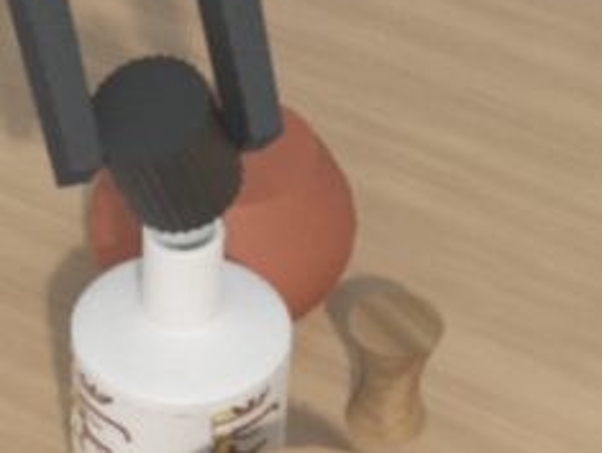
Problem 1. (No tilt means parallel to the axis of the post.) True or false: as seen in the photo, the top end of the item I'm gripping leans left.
True
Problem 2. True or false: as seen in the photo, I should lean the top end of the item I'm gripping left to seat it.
False
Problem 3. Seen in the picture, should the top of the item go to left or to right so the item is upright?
right
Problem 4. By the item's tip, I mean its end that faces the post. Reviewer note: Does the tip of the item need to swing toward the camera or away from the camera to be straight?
The tip needs to swing 18° toward the camera.
